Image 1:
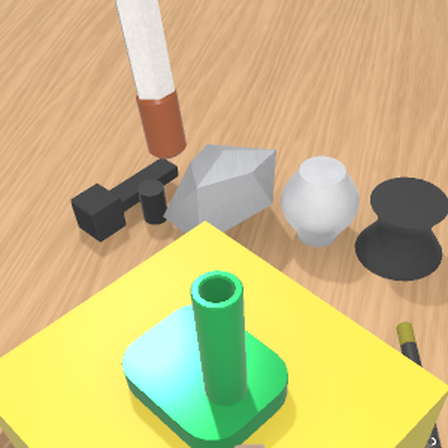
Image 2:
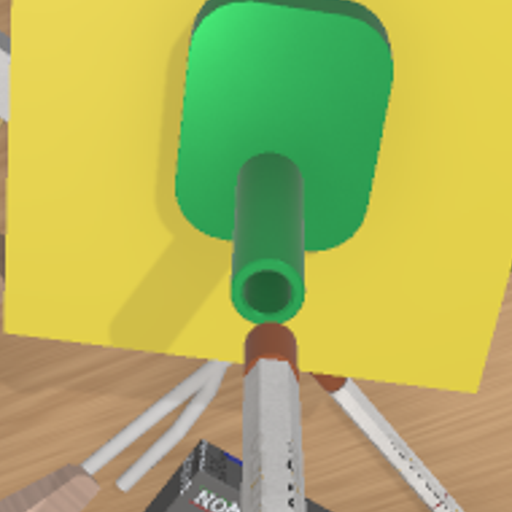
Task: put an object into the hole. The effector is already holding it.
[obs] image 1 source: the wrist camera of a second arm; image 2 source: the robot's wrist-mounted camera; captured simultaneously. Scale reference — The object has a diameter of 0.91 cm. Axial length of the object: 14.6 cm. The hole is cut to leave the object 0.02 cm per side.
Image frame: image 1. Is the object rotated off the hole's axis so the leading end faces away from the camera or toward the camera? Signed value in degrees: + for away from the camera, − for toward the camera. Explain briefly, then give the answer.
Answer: Leading end at (168,150)
30 mm back along its center line: (139,14)
If it were straight, that would be at (148,19)
The difference has a component of 6.0 px away from the camera
At about 2.38 px/mm, that's 6.0 / 2.38 = 2.5 mm
Its back end leans asin(2.5 / 30) = 5° that way, so its leading end points toward the camera
=> -5
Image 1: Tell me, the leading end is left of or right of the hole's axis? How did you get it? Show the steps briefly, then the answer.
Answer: Leading end at (168,150), hole at (216,288)
Gap along the axis ≈ 39.5 mm
Pushed straight in, it lands at (185,268)
Its miss has a component of 28.3 px left
Scale that way ≈ 3.52 px/mm
Offset = 28.3 / 3.52 = 8.0 mm
=> Left
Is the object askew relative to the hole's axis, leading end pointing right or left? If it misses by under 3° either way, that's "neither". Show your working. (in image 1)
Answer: Leading end at (168,150)
30 mm back along its center line: (139,14)
If it were straight, that would be at (148,19)
The difference has a component of 9.4 px left
At about 5.06 px/mm, that's 9.4 / 5.06 = 1.9 mm
Its back end leans asin(1.9 / 30) = 4° that way, so its leading end points right
=> Right
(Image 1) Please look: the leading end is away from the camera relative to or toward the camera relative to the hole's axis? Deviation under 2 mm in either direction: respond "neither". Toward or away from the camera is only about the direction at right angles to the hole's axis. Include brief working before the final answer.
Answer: Image 1: leading end at (168,150), hole at (216,288)
Image 2: leading end at (270,344), hole at (267,294)
Let g be the gap along the axis, d the offset away from image 1's camera, and s the offset to the right in image 1
s ≈ -8.0 mm
In image 1 it looks 33.4 mm out along the axis: 0.68 g + 0.73 d + 0.02 s = 33.4
In image 2 it looks 8.4 mm out along the axis: 0.48 g - 0.62 d + 0.62 s = 8.4
Solving: g = 39.6 mm, d = 9.1 mm
=> Away
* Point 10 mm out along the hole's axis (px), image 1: (214,263)
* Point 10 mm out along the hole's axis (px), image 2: (267,319)
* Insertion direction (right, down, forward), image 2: [-0.01, -0.65, 0.76]
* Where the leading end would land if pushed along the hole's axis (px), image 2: (272,237)
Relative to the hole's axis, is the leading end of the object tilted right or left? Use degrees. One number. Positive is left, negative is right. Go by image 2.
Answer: 1
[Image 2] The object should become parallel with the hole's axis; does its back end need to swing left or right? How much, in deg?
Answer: Left, 1°
